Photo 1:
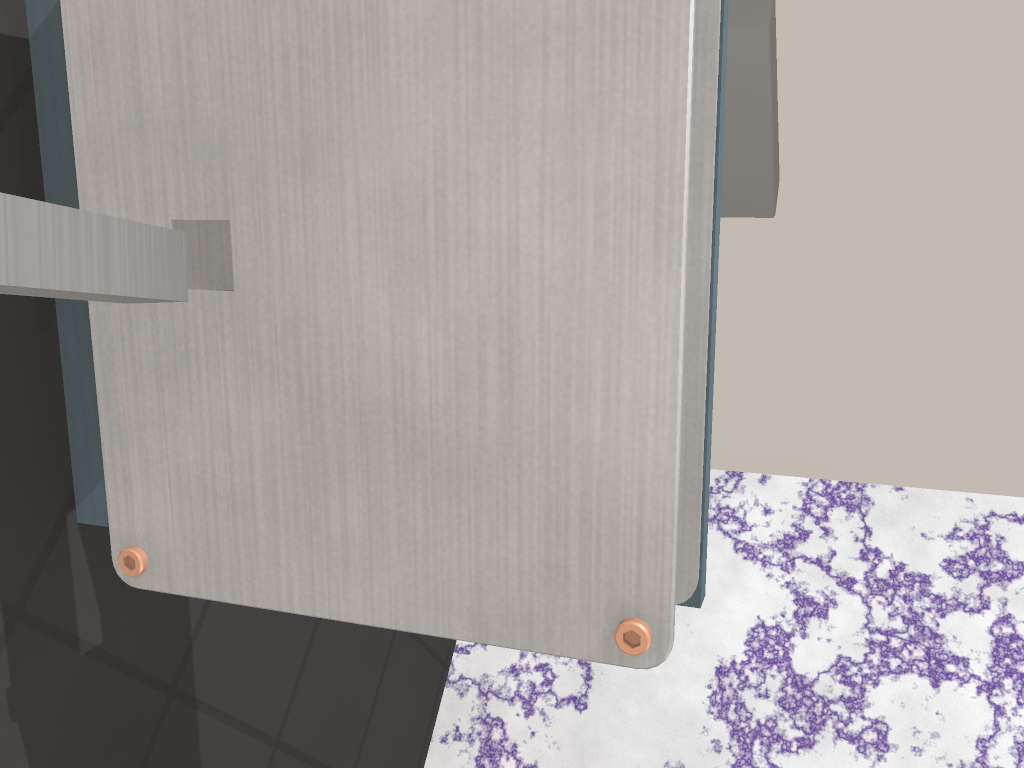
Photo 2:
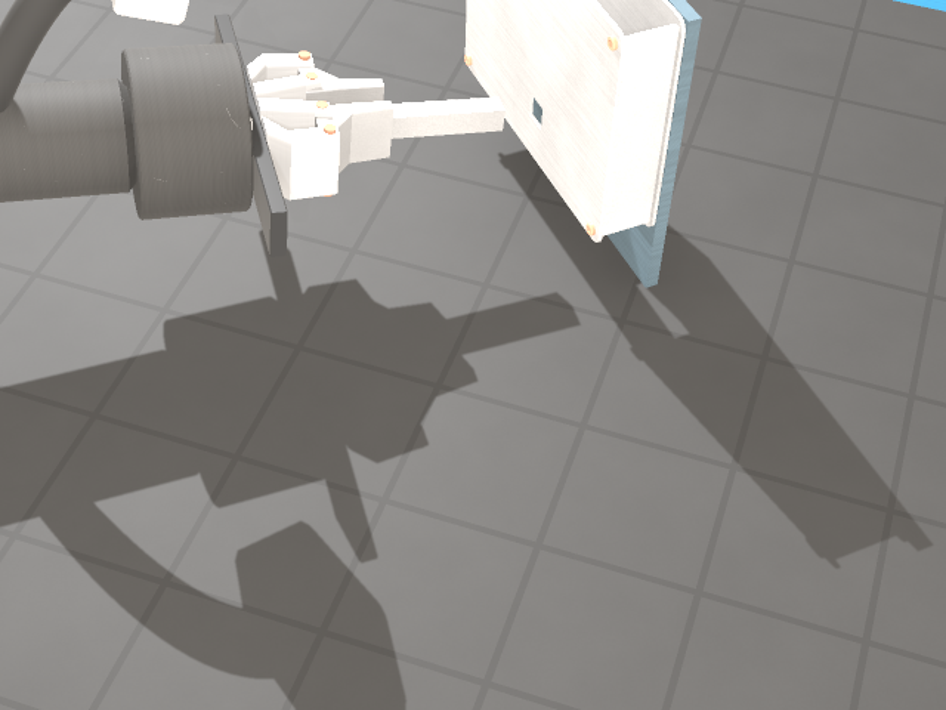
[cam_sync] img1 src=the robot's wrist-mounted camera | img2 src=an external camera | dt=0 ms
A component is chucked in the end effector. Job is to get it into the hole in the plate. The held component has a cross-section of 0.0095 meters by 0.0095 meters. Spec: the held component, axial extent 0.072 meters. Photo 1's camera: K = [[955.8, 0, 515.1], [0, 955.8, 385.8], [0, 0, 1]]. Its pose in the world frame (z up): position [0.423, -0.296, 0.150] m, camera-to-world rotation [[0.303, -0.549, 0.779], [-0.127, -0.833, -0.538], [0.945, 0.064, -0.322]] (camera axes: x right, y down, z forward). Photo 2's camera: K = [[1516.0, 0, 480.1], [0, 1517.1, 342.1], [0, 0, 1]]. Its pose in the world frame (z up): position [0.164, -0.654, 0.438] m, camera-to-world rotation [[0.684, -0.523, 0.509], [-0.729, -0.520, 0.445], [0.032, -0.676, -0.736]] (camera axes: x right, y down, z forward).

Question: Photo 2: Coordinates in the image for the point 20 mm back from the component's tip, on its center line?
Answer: (451, 117)
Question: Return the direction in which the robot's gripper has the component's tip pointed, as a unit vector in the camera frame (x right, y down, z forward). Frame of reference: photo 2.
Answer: [0.96, -0.11, 0.27]
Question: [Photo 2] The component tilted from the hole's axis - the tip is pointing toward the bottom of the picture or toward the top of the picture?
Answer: down
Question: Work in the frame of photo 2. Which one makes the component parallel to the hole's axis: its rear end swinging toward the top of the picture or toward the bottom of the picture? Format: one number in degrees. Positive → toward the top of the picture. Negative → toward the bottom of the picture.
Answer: -10
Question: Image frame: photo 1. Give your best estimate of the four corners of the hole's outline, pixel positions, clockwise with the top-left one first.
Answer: (170, 219), (229, 220), (234, 291), (176, 289)
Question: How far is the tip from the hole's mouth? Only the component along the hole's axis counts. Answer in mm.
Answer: 16 mm
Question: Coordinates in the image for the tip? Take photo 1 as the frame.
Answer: (156, 268)
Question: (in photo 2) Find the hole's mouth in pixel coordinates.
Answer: (535, 111)
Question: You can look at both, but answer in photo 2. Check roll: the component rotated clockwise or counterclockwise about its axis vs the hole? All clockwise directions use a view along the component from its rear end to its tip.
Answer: counterclockwise
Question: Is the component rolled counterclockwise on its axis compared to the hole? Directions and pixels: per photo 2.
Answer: yes
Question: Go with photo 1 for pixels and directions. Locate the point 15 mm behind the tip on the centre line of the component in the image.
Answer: (84, 258)
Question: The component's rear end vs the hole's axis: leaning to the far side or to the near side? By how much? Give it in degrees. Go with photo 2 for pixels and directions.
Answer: 3 degrees to the far side
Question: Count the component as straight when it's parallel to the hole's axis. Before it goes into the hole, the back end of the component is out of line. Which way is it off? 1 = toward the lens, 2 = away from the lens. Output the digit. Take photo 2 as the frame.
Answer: 2
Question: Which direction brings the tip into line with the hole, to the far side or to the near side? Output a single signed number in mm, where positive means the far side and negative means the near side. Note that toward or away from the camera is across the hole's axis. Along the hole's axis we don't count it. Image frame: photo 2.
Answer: 3
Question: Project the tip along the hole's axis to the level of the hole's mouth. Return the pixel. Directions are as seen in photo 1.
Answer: (226, 260)
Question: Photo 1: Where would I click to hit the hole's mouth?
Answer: (202, 255)
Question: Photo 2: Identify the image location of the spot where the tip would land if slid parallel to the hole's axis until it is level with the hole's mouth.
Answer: (537, 104)
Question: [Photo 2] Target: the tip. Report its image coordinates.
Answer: (500, 113)
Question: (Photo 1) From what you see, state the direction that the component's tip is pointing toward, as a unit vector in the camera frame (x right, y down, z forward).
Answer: [0.23, -0.03, 0.97]
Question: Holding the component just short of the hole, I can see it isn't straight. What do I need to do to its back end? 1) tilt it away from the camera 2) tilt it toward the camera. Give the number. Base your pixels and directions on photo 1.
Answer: 1
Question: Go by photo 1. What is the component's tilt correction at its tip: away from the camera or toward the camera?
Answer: The tip needs 7° toward the camera.
